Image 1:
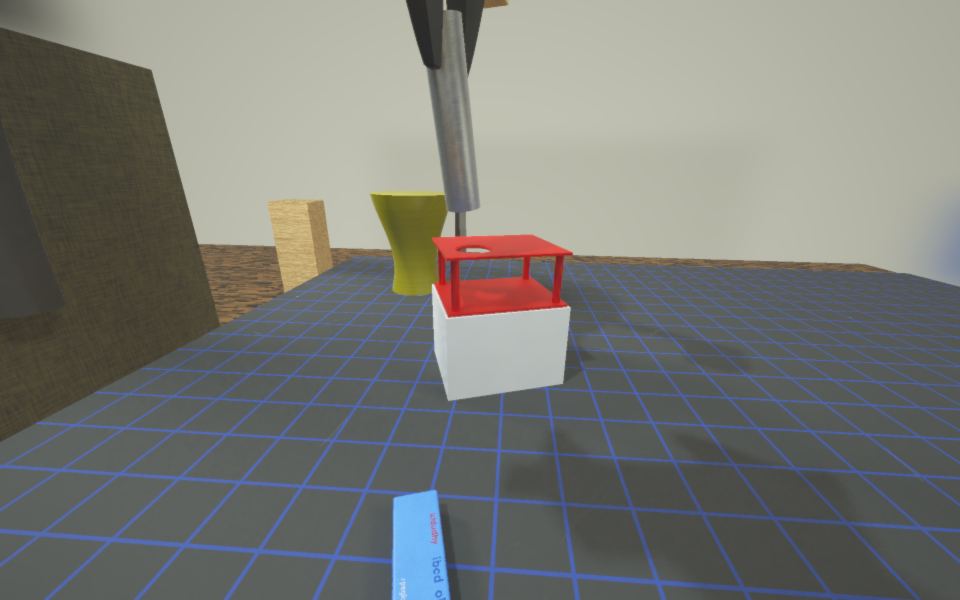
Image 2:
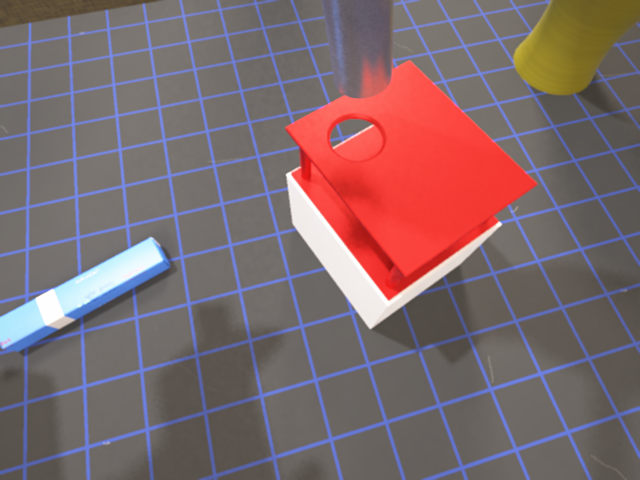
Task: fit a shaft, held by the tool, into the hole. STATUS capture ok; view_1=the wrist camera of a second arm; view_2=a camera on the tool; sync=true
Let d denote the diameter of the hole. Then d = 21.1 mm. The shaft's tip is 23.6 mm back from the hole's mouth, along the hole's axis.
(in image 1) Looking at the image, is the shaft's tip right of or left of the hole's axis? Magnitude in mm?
5.8 mm left

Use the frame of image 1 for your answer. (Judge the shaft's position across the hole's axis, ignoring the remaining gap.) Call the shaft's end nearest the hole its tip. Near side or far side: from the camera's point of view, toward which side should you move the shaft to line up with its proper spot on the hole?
Near side

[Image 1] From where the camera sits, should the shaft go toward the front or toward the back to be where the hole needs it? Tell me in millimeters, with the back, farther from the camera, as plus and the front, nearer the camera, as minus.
-2.6 mm

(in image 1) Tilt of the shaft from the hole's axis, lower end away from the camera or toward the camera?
Away

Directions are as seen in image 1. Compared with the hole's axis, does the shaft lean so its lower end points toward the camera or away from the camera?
Away

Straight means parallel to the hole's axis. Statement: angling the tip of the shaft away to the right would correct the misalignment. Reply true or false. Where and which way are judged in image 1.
false

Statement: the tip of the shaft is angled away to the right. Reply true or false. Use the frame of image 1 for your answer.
true
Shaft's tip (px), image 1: (463, 207)
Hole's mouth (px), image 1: (473, 248)
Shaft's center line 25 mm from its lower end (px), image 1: (458, 162)
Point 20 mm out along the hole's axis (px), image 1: (473, 214)
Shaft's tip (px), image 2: (363, 77)
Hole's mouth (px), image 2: (356, 136)
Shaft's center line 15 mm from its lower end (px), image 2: (360, 37)
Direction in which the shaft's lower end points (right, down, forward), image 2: [0.16, 0.42, 0.89]
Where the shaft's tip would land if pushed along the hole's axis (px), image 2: (356, 123)
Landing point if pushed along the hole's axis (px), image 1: (464, 247)

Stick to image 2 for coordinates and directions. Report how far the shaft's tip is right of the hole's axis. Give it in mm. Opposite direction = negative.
-0.8
